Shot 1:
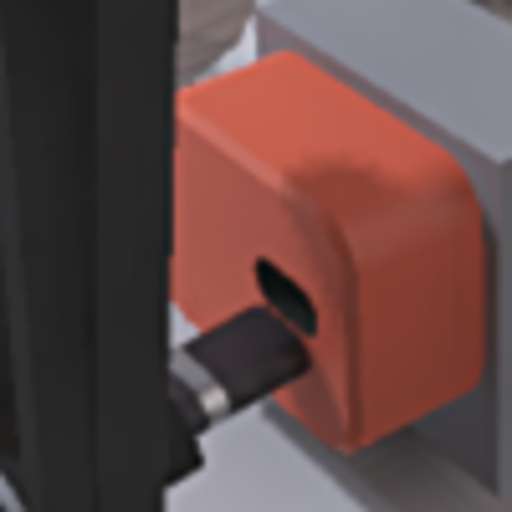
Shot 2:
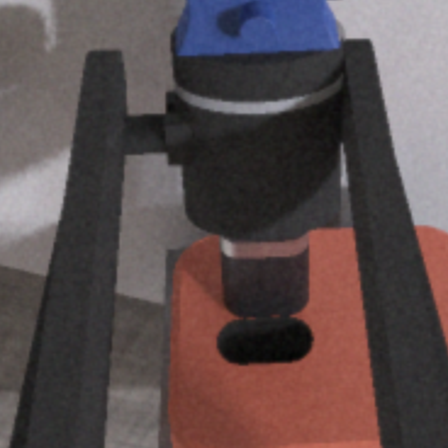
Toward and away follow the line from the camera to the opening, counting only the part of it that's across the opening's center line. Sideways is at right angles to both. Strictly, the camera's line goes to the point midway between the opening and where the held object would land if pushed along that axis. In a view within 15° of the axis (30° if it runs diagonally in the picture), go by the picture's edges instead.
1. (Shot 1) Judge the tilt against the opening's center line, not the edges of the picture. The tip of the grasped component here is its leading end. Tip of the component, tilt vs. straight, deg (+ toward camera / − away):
3°
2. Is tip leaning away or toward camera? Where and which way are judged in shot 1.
toward
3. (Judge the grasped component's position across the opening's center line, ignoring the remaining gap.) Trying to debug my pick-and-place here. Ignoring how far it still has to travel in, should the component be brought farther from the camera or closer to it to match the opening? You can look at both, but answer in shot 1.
Closer
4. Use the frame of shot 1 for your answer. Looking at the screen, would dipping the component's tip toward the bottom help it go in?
Yes
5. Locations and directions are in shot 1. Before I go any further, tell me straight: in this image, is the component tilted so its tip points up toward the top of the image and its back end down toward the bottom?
Yes
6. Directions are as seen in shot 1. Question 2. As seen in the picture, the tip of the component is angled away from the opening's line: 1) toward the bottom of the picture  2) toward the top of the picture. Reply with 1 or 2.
2
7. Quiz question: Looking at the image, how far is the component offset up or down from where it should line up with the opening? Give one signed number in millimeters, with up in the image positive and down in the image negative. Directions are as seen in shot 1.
-4.0 mm
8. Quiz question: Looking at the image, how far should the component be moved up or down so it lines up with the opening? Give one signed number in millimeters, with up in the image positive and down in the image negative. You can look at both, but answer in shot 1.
+4.0 mm
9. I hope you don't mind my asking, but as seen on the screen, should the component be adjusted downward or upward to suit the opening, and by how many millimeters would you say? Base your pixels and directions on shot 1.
Upward, 4.0 mm
